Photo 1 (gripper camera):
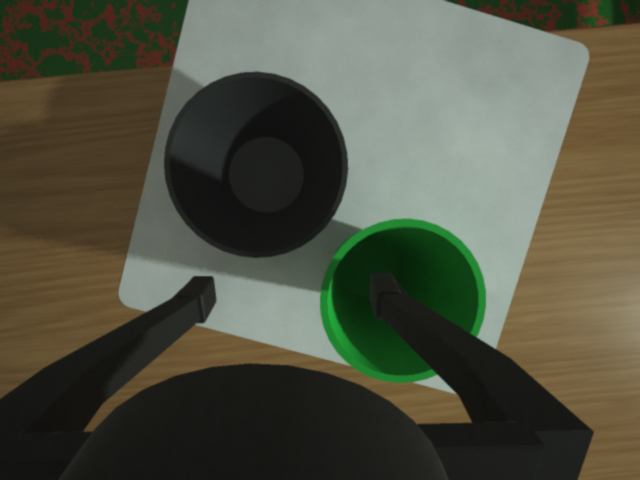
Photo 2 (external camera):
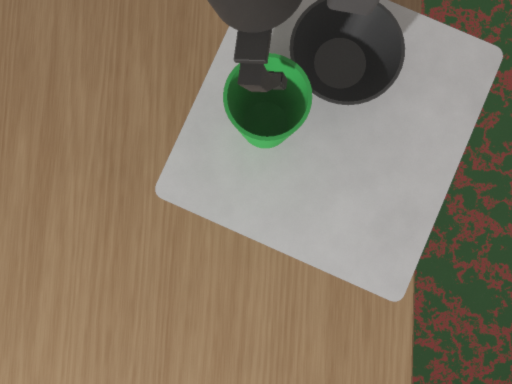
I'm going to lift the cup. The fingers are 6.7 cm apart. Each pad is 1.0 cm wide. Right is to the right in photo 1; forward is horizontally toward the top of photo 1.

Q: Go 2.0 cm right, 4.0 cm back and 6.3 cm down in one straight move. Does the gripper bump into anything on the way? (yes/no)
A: yes
